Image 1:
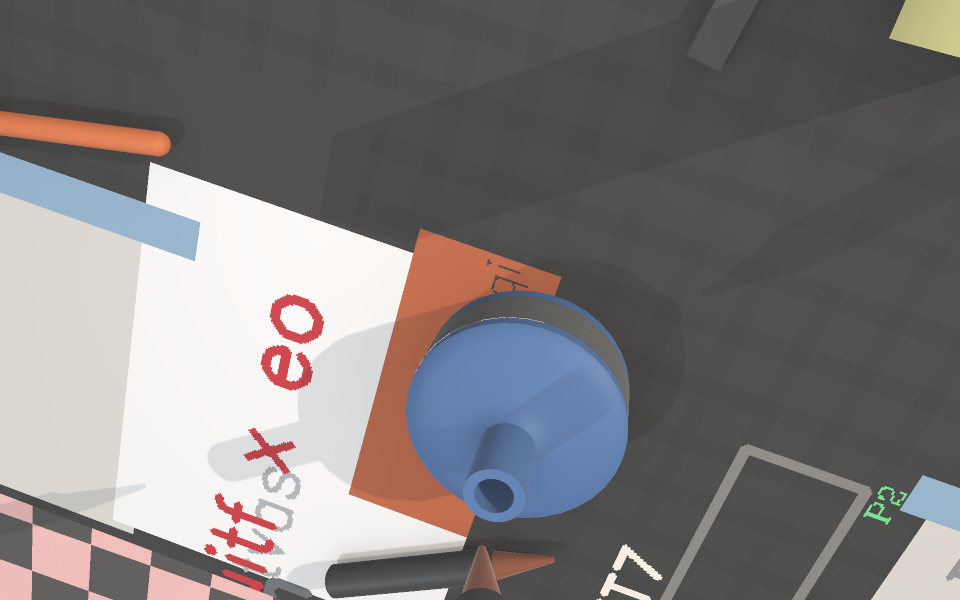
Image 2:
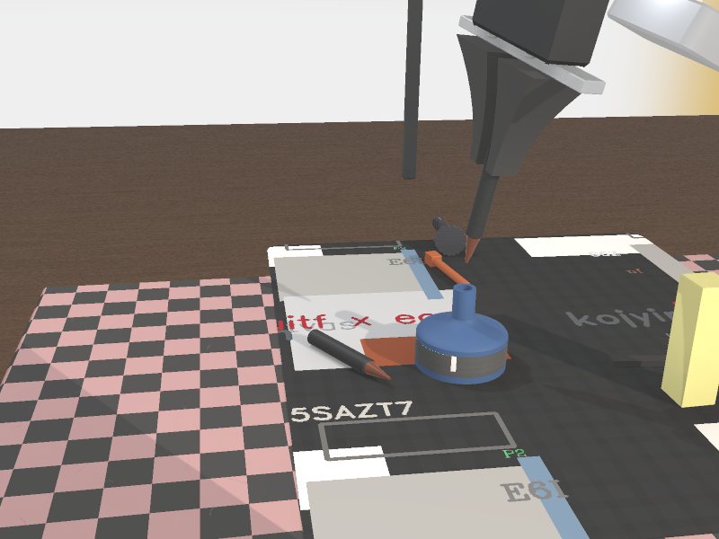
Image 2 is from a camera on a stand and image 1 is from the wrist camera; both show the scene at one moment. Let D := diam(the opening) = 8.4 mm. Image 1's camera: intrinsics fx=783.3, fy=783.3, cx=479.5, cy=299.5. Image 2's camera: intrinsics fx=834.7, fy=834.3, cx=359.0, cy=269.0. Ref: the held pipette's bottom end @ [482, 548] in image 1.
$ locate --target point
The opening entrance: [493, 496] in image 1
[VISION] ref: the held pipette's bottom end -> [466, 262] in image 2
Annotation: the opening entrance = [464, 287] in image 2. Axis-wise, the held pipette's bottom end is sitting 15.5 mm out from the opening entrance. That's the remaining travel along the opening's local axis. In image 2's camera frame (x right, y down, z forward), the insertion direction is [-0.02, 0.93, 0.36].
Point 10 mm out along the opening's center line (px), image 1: [484, 527]
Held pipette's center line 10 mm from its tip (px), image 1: [481, 583]
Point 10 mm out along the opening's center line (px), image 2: [466, 271]
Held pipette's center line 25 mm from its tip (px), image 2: [477, 222]
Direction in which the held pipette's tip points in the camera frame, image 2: [-0.18, 0.87, 0.46]
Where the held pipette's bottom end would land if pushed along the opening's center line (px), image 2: [464, 288]
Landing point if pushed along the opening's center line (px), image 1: [496, 498]
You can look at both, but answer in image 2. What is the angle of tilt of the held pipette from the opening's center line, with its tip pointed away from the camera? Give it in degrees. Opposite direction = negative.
5
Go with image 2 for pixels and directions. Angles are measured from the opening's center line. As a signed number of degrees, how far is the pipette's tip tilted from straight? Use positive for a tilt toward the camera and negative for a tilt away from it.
-5°
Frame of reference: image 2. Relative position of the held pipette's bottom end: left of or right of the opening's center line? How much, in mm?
0 mm
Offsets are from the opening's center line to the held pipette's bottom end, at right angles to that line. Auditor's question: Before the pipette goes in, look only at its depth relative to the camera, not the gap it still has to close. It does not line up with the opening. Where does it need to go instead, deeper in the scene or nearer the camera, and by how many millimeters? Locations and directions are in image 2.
Deeper in the scene, 1 mm
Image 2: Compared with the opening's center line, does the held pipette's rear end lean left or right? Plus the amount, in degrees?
10 degrees right
